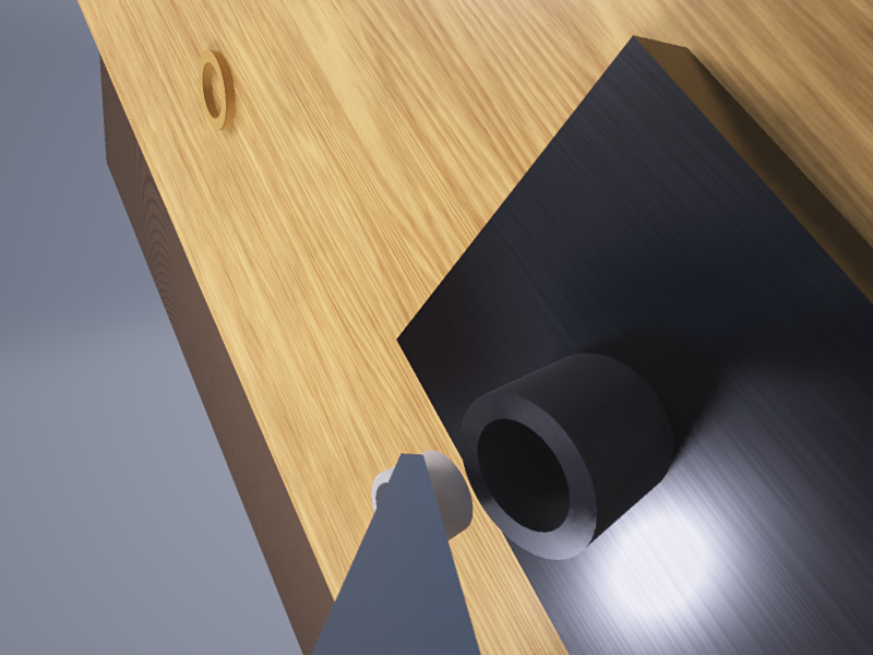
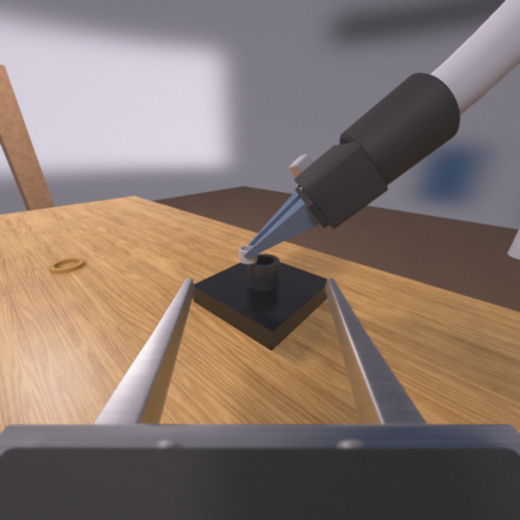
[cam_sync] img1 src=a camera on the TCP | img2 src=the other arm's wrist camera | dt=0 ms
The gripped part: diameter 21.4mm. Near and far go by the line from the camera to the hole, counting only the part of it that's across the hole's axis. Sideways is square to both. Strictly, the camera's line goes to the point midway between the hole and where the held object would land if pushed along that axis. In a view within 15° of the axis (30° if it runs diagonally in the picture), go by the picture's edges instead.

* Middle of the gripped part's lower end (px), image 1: (442, 490)
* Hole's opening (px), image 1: (519, 475)
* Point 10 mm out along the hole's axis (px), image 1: (488, 494)
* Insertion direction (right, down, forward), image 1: [0.76, -0.24, 0.61]
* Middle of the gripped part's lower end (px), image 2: (248, 260)
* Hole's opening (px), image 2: (263, 260)
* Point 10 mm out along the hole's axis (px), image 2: (263, 252)
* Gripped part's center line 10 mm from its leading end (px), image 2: (248, 252)
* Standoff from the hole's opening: 6 mm
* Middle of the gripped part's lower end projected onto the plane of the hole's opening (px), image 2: (248, 265)
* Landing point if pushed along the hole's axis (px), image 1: (460, 480)
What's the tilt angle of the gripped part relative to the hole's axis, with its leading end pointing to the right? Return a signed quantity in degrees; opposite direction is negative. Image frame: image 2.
-1.3
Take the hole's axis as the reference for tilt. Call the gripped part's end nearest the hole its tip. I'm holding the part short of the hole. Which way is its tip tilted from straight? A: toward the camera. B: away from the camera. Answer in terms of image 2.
A
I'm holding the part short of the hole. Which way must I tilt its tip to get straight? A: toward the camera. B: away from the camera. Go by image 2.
B
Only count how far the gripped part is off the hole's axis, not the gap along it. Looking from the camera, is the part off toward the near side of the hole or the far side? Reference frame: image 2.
Near side
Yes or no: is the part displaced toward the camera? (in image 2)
Yes
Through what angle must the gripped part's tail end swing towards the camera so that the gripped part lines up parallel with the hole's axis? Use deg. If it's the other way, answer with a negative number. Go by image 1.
-2.6
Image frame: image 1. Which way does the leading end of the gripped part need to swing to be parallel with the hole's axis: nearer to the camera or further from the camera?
Nearer
